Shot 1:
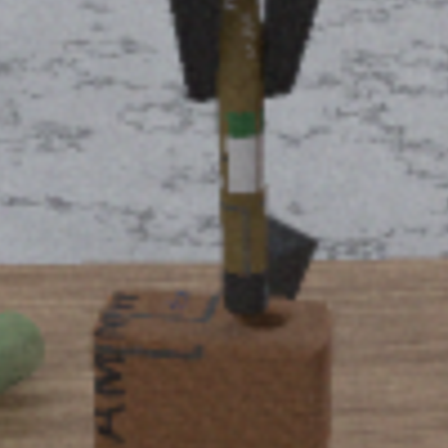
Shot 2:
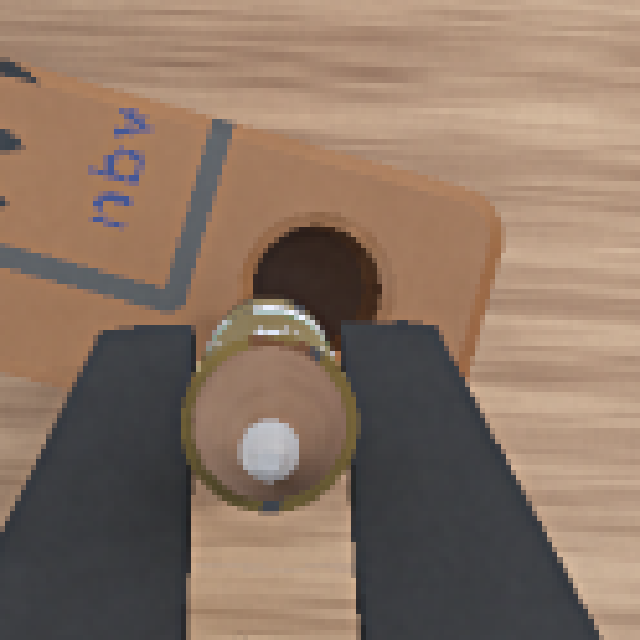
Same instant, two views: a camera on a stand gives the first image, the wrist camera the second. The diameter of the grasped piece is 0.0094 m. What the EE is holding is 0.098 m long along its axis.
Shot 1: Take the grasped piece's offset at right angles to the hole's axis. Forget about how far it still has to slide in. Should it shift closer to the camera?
No
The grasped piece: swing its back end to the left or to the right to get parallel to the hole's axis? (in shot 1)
right
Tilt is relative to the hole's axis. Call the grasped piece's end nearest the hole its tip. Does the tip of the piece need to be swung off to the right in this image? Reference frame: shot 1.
No.
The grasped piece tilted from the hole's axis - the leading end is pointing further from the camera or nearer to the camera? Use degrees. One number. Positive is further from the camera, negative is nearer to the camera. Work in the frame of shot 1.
1
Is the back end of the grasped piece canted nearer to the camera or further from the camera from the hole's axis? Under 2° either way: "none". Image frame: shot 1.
none
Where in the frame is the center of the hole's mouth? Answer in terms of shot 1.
(262, 316)
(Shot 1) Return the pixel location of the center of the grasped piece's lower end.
(245, 309)
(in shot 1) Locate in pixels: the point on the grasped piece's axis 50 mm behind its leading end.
(239, 81)
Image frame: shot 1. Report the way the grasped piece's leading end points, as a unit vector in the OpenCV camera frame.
[0.00, 0.91, 0.42]
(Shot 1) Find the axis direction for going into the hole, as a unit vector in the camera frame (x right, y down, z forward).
[-0.04, 0.91, 0.40]
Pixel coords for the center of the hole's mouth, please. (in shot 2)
(317, 290)
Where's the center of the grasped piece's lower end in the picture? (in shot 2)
(268, 351)
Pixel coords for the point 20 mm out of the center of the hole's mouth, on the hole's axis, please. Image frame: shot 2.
(333, 294)
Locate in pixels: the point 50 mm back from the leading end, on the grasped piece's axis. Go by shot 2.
(268, 391)
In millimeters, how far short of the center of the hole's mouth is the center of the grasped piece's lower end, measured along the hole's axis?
4 mm
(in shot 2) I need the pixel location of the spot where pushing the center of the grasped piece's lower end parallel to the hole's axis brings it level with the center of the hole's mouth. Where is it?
(266, 350)
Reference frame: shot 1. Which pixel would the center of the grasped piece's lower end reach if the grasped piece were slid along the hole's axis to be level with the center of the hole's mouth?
(245, 326)
